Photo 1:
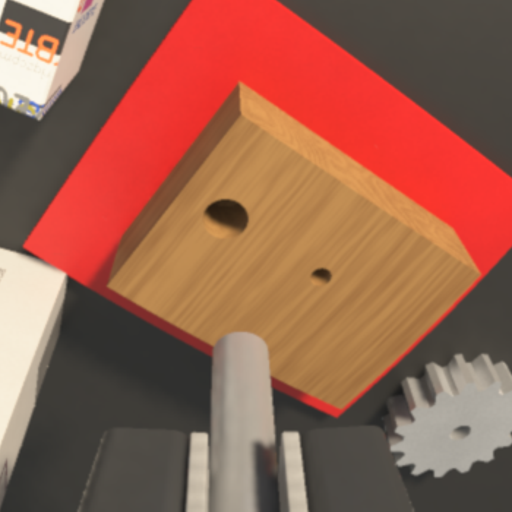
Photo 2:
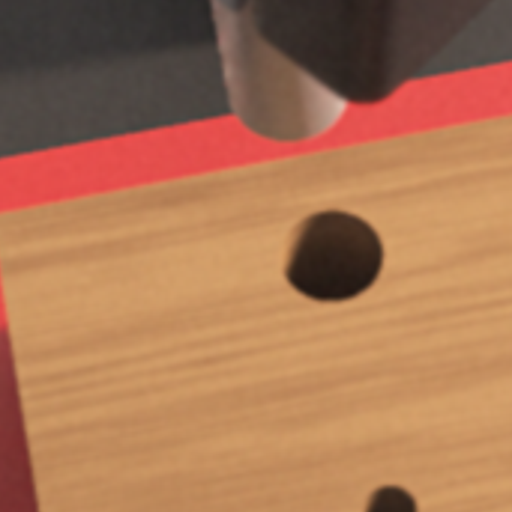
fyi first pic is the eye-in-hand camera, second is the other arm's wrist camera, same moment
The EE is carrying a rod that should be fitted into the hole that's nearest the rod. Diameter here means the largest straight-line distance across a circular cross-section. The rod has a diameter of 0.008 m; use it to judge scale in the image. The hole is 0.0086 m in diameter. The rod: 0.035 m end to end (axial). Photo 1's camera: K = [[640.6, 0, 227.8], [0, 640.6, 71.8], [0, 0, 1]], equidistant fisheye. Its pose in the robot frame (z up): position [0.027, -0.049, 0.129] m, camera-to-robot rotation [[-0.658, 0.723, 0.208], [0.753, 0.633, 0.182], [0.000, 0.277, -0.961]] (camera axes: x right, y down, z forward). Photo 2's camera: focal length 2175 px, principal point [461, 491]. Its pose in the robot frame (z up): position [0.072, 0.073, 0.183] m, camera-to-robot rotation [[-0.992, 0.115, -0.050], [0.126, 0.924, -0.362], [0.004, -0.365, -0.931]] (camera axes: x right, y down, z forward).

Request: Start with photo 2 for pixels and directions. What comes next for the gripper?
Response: Move the rod 2 mm right and 5 mm farther from the camera. Then push it straight in.

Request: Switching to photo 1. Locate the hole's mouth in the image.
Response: [225, 219]

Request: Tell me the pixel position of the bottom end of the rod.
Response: [240, 352]

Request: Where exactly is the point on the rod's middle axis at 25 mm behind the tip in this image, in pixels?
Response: [243, 488]

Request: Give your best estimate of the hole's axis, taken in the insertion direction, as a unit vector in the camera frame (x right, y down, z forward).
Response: [0.00, -0.28, 0.96]

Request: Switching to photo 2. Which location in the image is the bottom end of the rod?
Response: [288, 91]

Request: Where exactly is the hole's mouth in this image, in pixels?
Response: [332, 256]

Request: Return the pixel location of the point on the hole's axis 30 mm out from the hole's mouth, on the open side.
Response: [309, 54]

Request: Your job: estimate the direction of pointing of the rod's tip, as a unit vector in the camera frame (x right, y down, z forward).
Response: [0.00, 0.37, 0.93]

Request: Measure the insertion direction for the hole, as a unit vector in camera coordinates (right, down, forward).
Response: [0.00, 0.37, 0.93]

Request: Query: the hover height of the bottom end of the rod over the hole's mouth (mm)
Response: 33 mm

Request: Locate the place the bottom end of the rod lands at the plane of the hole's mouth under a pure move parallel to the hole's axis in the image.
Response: [316, 307]

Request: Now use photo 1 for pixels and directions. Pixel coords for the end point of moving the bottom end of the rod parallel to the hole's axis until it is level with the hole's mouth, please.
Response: [237, 238]
